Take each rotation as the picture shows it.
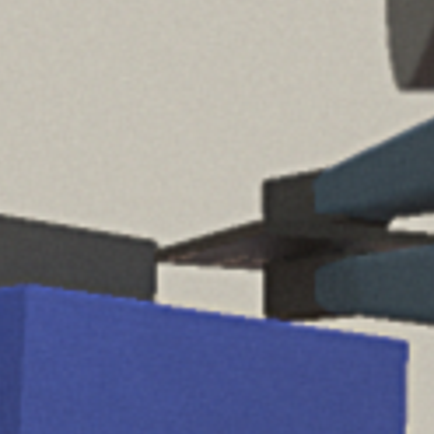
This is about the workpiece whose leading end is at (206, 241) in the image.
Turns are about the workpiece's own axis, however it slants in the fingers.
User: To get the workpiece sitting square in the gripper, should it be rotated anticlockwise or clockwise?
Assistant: Clockwise
